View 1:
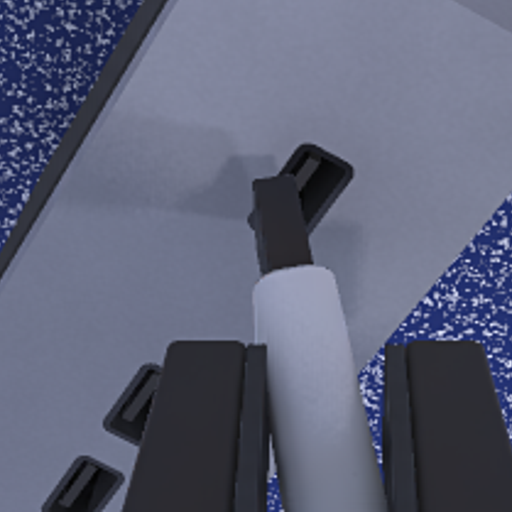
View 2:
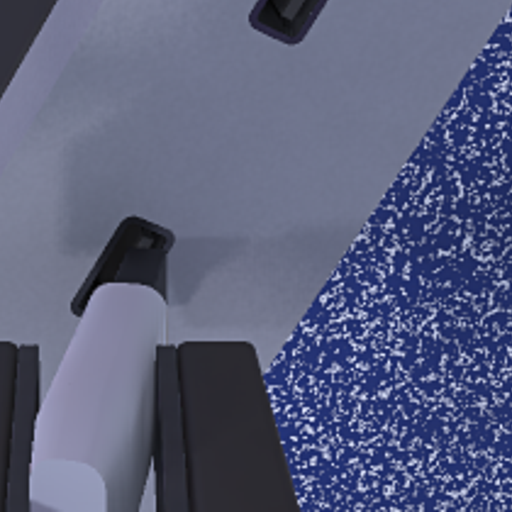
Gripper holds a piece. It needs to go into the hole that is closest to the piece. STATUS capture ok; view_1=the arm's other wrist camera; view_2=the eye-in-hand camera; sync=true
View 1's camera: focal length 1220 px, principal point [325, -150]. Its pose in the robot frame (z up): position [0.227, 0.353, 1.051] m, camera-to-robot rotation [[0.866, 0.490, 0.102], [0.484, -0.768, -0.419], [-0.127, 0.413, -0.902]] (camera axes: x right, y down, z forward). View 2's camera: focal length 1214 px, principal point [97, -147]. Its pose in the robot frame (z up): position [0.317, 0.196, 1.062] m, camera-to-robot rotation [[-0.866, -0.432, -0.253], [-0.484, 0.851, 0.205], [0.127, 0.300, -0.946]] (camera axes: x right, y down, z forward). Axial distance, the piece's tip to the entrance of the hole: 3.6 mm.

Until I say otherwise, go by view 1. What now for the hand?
Tilt the piece's rear end 20.5° to the left and 9.2° toward the viewer, pivoting on its leading end. Twist it 29.4° clockwise, as seen from its rear end. Shift the piece 2.4 mm to the right and 0.5 mm away from the viewer. Then slide it straight in.
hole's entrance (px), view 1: [300, 196]
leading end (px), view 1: [274, 210]
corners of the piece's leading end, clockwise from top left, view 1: [252, 178], [293, 171], [295, 239], [255, 246]
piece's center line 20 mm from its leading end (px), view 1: [308, 380]
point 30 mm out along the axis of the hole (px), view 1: [251, 420]
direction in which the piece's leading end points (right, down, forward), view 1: [-0.20, -0.59, 0.78]
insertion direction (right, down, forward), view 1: [0.13, -0.41, 0.90]
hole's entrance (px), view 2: [122, 272]
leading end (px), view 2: [147, 298]
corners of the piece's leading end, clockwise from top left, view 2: [127, 245], [167, 248], [166, 351], [127, 347]
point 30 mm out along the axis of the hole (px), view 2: [170, 476]
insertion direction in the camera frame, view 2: [-0.13, -0.30, 0.95]
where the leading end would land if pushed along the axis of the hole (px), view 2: [142, 278]
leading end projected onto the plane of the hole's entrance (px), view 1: [279, 188]
